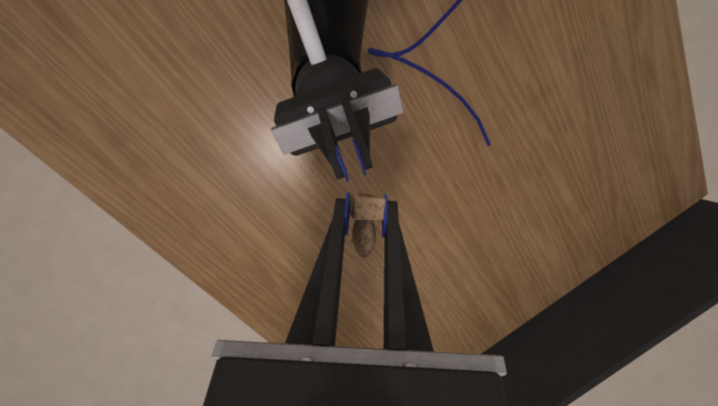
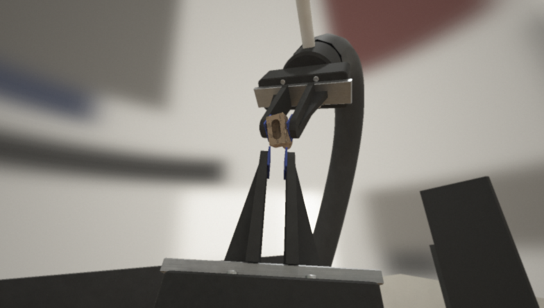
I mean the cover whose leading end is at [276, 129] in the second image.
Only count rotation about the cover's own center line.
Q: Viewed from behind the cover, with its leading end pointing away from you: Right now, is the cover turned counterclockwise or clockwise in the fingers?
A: clockwise
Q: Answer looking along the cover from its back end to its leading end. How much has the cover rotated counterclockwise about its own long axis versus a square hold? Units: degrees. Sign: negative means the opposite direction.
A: -13
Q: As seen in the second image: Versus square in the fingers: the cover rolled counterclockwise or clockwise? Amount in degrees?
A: 13° counterclockwise
